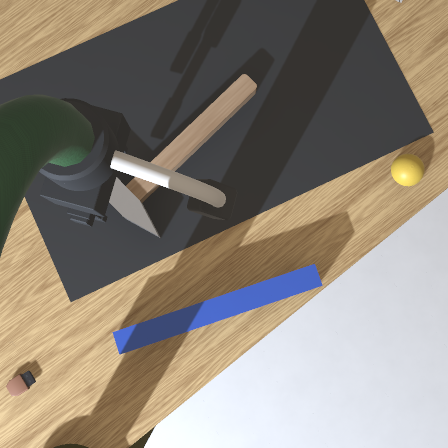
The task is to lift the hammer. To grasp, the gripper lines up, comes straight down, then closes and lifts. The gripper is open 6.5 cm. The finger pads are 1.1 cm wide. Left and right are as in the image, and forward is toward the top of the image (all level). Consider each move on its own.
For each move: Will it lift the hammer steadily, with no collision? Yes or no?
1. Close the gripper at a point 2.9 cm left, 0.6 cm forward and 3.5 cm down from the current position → No
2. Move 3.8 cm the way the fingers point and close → Yes
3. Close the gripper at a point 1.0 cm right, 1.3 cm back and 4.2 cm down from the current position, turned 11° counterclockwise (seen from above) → Yes
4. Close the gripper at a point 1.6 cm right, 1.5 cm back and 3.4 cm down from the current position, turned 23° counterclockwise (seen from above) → Yes
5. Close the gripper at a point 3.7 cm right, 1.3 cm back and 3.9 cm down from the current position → No
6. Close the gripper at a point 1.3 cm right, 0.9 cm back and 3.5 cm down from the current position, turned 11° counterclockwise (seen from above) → Yes
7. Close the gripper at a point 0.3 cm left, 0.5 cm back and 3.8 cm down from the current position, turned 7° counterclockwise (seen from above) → Yes
